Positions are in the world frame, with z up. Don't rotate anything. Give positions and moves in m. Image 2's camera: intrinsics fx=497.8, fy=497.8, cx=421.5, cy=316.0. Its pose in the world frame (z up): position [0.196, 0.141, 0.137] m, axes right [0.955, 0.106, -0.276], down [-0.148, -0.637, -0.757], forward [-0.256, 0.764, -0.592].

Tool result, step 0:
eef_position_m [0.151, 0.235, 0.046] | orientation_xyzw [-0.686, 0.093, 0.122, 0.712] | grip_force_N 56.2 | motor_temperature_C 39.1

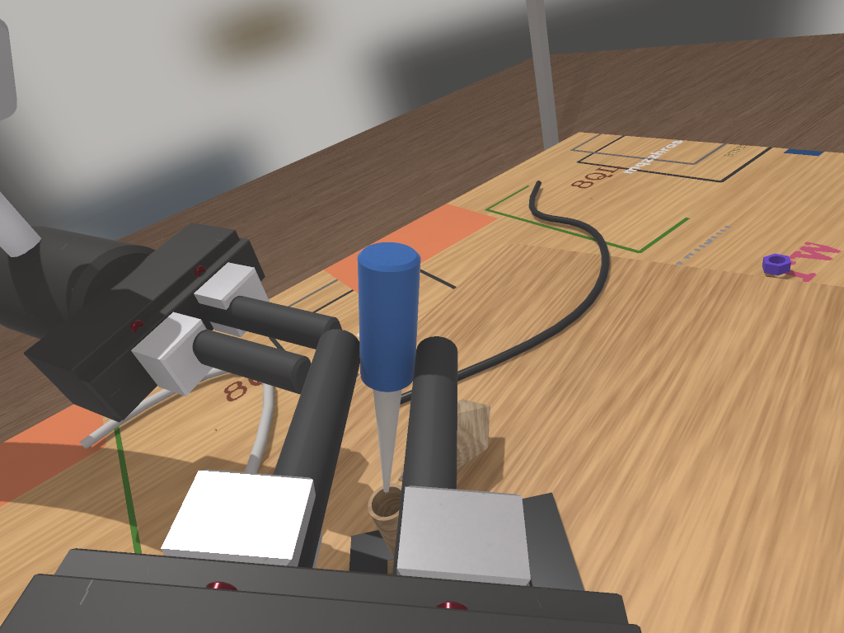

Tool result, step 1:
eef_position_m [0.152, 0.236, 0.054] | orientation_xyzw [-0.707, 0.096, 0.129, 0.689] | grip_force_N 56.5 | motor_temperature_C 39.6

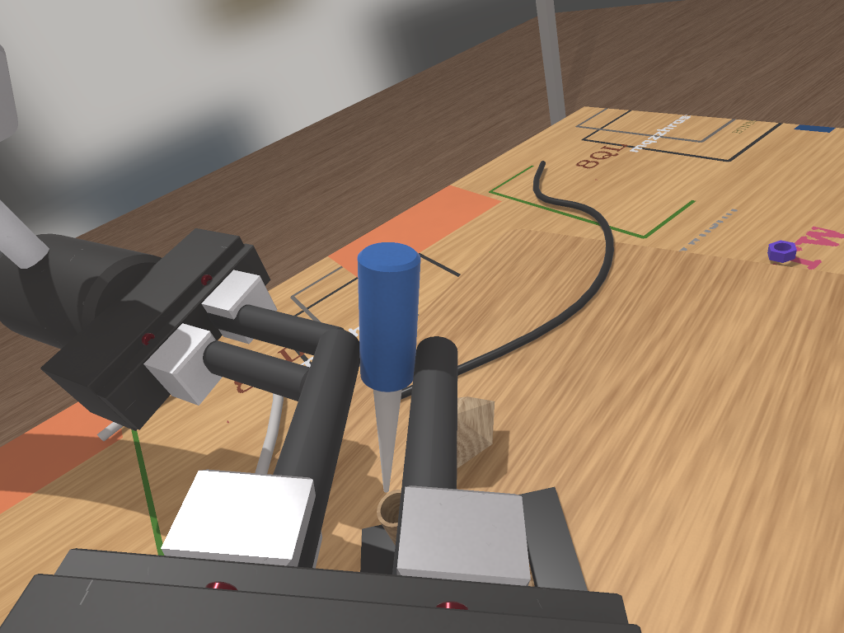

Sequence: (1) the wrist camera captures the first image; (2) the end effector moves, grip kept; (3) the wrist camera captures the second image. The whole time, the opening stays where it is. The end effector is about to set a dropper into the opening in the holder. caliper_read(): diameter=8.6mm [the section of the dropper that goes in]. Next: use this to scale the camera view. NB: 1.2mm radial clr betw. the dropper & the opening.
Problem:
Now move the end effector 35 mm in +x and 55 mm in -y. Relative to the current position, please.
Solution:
[0.035, -0.055, 0.000]
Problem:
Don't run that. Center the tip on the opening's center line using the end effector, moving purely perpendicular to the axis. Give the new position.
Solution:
[0.152, 0.236, 0.054]
